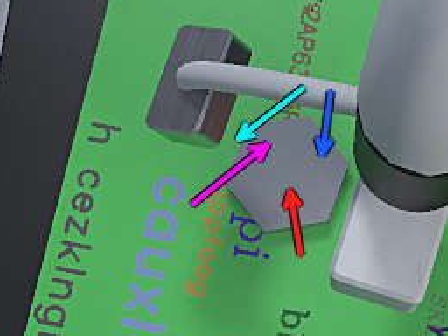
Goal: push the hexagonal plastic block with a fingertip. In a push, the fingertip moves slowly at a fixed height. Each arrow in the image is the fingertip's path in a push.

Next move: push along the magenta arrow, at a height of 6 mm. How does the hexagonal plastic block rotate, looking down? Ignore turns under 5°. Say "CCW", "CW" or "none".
CW
